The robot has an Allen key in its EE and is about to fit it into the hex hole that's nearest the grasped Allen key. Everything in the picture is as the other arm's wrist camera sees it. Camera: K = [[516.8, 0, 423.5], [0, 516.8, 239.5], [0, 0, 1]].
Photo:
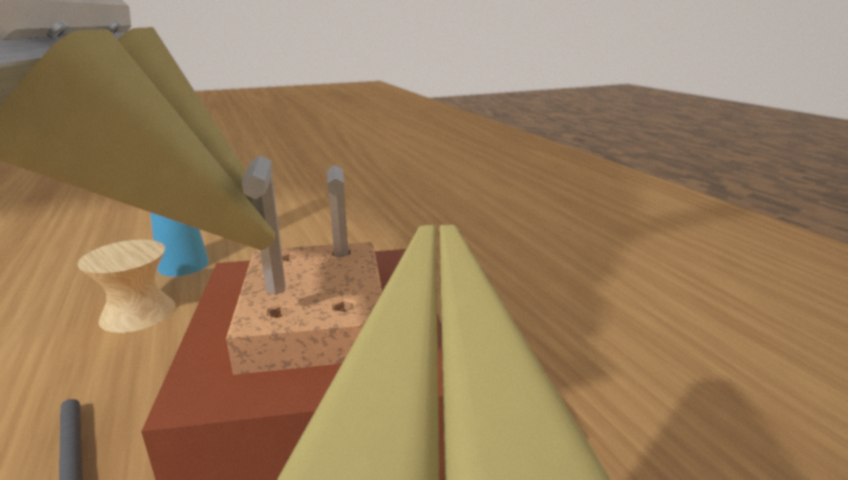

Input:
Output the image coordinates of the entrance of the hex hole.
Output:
(279,310)
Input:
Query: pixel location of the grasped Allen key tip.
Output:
(276,290)
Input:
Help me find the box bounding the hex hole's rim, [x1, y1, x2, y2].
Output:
[268, 305, 289, 316]
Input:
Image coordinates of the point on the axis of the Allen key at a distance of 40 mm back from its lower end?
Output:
(261,177)
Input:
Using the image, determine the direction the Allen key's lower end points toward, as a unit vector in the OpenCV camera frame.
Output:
[-0.01, 0.90, 0.44]
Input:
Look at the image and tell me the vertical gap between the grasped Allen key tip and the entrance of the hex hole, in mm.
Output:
8 mm
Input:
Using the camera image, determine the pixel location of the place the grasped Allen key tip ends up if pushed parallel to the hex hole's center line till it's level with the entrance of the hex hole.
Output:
(279,311)
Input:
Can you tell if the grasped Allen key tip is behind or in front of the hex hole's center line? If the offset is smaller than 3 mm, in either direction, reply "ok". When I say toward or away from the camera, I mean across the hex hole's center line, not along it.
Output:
ok
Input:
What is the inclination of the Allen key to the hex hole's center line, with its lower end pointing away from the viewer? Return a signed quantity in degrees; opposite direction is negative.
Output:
2
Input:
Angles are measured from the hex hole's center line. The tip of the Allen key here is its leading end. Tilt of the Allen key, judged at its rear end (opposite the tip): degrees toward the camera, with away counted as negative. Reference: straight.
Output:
2°
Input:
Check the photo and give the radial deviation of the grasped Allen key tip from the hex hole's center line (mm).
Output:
0 mm
